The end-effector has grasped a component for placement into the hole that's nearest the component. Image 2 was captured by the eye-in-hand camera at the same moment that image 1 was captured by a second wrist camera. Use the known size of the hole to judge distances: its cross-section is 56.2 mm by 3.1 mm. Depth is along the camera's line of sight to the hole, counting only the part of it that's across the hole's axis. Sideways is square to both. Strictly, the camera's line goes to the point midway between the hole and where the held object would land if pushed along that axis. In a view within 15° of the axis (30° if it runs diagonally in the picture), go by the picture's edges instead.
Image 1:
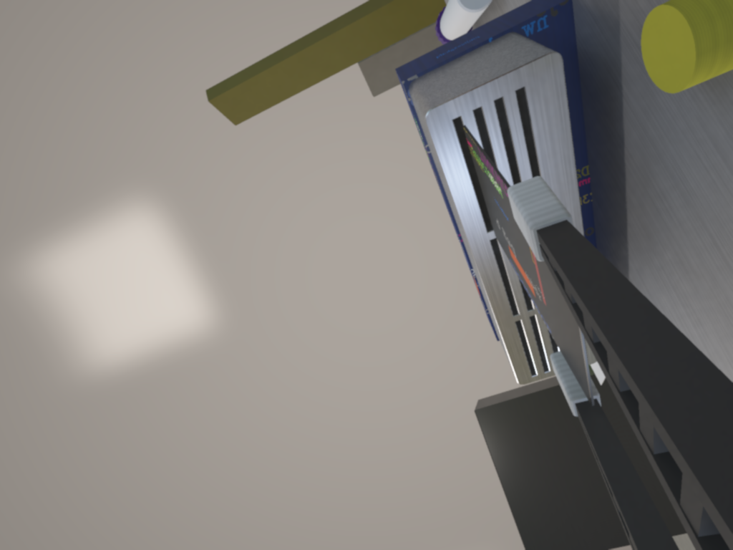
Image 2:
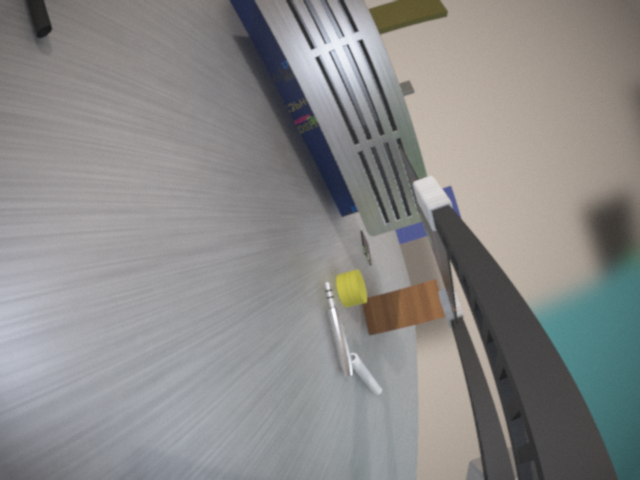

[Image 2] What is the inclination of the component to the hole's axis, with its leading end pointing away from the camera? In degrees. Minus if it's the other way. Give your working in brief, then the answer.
If it were straight, the component would be seen about 30° from end-on
It's seen about 30° from end-on
Its back end leans 30 - 30 = 0°
So: 0
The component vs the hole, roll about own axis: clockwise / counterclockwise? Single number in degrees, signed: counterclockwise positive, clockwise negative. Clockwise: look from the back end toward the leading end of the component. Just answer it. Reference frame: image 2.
0
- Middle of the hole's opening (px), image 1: (475,180)
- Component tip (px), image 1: (481,185)
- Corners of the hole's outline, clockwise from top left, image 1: (452,120), (460,116), (494,230), (487,232)
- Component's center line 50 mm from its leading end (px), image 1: (528,260)
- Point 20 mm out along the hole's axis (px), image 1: (490,204)
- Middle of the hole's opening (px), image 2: (410,178)
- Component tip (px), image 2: (411,183)
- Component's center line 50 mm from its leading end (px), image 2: (431,231)
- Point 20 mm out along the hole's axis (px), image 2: (417,193)
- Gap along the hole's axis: 5.6 mm
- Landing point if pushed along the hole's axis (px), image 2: (409,179)
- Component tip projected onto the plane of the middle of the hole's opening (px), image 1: (477,179)
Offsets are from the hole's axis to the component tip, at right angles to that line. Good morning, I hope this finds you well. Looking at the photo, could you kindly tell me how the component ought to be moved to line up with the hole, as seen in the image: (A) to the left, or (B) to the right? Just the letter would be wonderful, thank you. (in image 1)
A
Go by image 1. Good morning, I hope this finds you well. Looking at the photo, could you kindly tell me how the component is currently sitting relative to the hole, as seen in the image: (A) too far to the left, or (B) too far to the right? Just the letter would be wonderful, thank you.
B
